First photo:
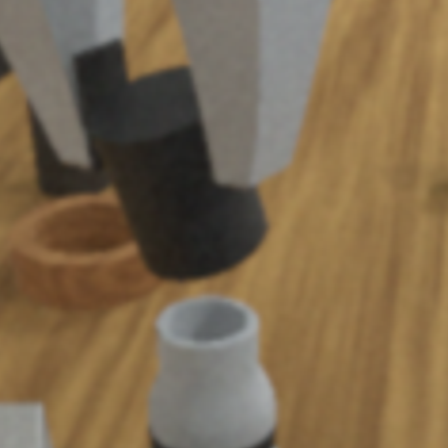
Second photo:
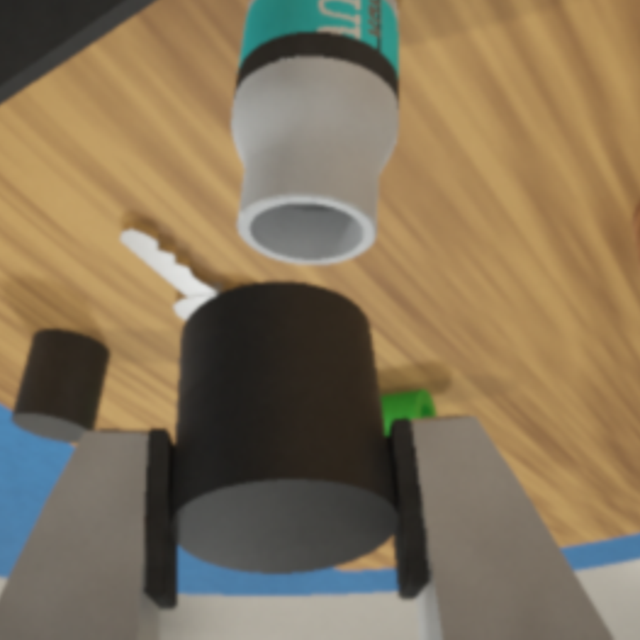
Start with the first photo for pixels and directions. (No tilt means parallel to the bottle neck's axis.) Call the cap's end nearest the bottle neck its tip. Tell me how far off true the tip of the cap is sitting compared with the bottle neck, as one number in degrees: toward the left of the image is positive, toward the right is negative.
-14°
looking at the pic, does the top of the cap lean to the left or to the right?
left
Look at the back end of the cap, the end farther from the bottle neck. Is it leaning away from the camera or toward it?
Toward it
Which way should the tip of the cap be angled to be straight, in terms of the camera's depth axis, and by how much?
Toward the camera, 7°
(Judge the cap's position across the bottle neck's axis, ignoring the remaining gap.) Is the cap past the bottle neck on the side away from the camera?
No
